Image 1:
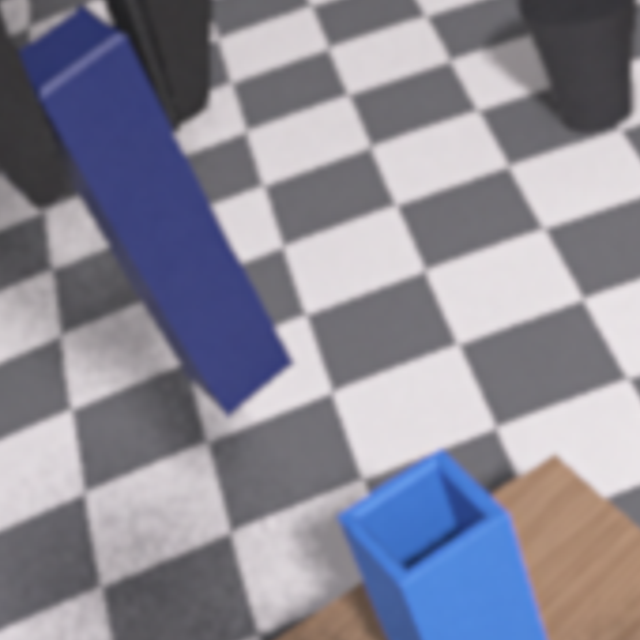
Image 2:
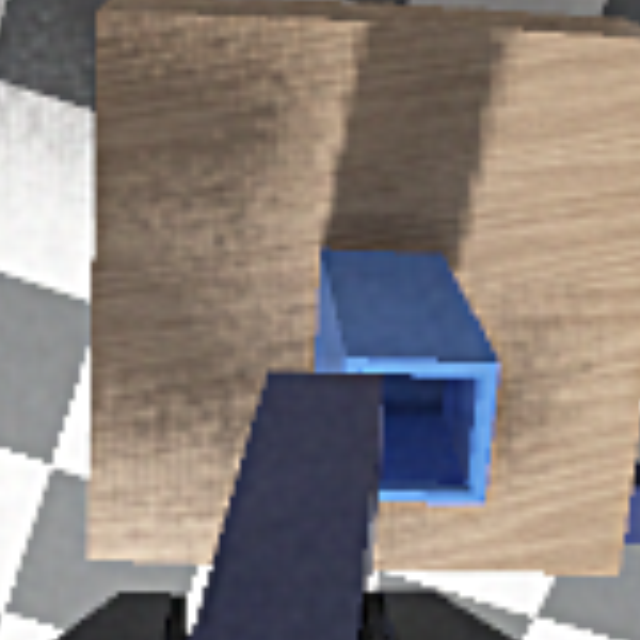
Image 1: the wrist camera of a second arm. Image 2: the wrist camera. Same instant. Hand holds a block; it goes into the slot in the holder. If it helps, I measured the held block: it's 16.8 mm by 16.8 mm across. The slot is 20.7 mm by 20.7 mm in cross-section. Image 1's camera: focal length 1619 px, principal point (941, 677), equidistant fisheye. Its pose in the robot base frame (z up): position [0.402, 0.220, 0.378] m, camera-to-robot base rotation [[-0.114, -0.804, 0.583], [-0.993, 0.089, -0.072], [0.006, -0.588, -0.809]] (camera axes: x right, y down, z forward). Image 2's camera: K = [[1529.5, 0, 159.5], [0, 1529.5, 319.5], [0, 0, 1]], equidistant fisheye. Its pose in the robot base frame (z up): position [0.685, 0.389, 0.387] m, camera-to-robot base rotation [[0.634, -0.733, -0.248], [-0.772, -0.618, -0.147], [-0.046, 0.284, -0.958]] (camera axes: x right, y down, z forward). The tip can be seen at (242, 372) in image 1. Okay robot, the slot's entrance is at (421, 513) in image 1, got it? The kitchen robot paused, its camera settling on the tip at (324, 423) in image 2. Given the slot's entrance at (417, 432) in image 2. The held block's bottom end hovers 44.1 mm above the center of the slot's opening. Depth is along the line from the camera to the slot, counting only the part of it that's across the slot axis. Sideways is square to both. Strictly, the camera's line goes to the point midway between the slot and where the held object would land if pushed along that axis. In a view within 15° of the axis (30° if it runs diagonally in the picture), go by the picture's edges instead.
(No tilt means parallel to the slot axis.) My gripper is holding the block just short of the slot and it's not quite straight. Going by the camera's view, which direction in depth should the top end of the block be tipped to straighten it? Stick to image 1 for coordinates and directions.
Away from the camera
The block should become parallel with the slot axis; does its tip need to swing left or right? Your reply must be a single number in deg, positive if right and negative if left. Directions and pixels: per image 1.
-5.9
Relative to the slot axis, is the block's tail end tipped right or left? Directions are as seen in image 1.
Left
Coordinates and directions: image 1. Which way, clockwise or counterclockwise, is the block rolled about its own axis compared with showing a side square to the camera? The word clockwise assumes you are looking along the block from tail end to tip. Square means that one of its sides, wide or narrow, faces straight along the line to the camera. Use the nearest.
Counterclockwise
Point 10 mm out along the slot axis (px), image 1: (409, 481)
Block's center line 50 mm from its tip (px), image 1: (139, 192)
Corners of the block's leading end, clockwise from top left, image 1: (194, 379), (253, 331), (290, 366), (231, 415)
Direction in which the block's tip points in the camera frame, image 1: [0.05, 0.49, 0.87]
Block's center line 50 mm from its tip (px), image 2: (295, 588)
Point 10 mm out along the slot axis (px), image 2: (423, 452)
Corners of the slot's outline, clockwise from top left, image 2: (363, 374), (479, 379), (468, 487), (355, 483)
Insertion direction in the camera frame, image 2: [0.05, -0.28, 0.96]
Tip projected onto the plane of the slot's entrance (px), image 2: (310, 335)
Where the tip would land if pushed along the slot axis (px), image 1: (304, 522)
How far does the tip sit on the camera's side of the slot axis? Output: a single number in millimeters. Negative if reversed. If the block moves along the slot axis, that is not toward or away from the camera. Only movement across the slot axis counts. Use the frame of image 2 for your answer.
22.5
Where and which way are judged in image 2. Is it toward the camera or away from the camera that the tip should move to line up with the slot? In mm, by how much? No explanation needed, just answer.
Away, 22.5 mm
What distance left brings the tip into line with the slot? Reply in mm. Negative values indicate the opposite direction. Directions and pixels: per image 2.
-14.2
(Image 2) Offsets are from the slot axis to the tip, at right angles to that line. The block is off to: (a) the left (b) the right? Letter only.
a
